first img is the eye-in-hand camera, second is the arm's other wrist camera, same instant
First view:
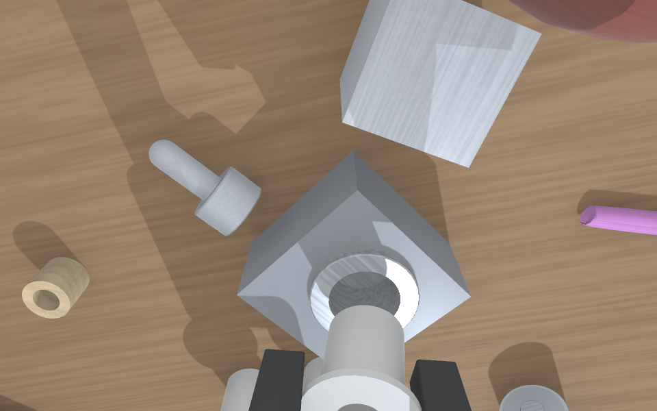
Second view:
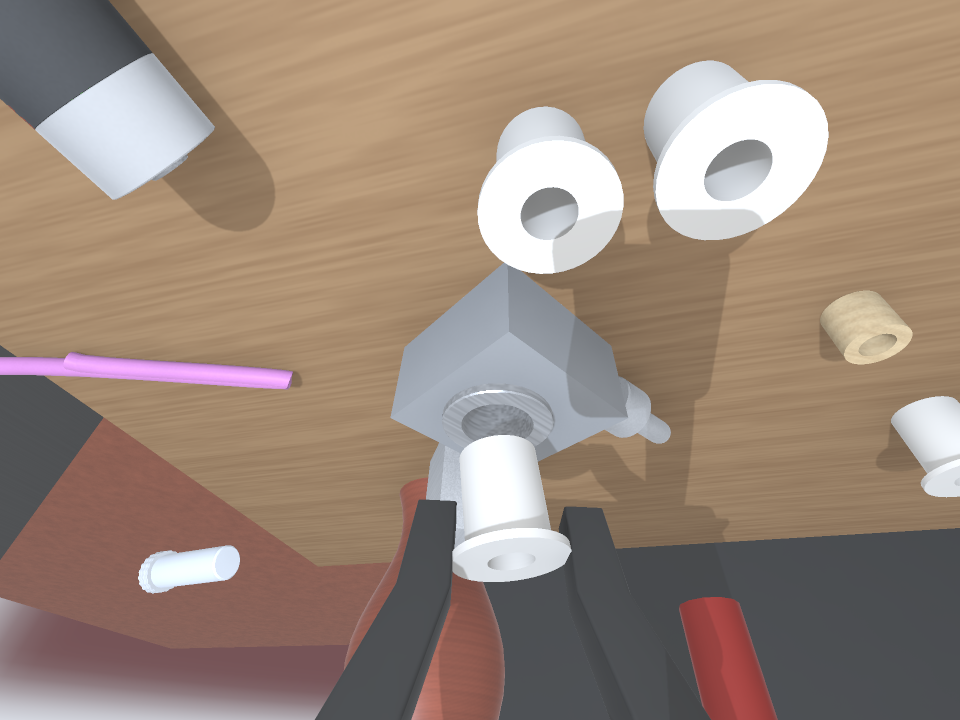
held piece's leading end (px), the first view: (366, 335)
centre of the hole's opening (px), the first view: (364, 301)
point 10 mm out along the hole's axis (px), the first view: (366, 324)
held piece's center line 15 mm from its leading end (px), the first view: (362, 377)
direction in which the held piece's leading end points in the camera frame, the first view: [0.13, -0.45, 0.88]
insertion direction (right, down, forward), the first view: [0.01, -0.46, 0.89]
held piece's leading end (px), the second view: (497, 456)
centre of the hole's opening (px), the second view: (497, 426)
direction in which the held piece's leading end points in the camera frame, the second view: [-0.09, -0.73, 0.68]
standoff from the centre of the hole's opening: 12 mm
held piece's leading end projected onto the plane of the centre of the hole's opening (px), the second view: (497, 421)
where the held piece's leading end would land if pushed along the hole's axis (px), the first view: (363, 307)
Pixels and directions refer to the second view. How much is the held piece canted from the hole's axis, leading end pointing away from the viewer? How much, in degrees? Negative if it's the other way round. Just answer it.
0
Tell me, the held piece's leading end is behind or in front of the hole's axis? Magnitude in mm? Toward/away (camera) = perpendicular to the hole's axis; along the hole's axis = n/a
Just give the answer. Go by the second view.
in front, 2 mm
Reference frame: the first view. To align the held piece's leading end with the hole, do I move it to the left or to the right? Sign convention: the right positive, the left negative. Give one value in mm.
0
